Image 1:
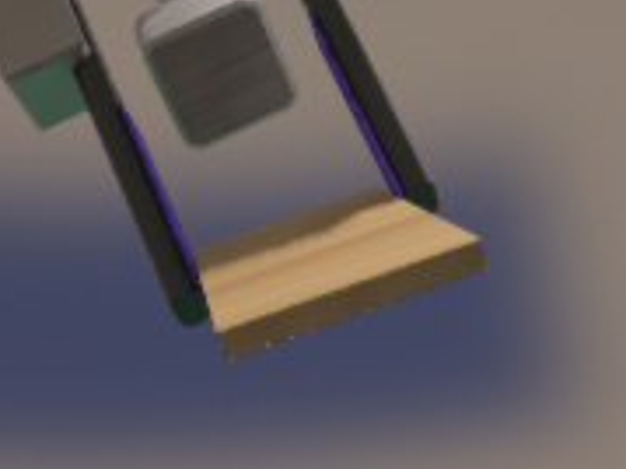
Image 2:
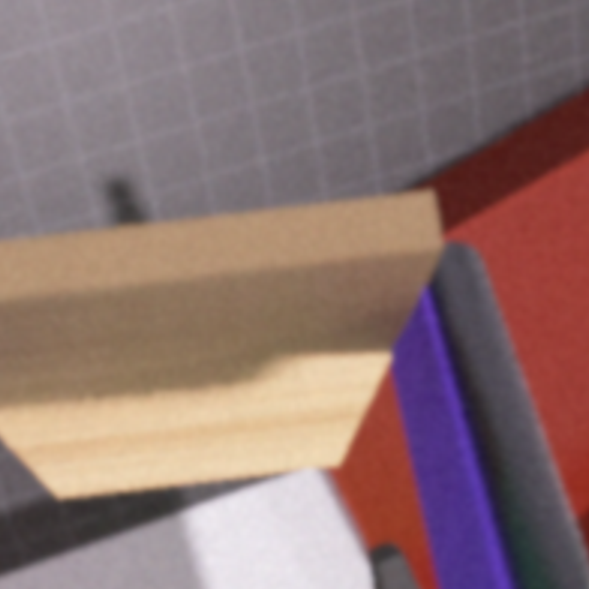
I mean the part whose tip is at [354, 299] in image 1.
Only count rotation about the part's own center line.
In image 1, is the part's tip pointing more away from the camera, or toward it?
toward
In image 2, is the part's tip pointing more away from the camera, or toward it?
away
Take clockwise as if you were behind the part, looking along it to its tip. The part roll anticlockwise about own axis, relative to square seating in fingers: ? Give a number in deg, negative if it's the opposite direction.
6
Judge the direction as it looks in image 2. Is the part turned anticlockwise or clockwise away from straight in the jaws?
anticlockwise
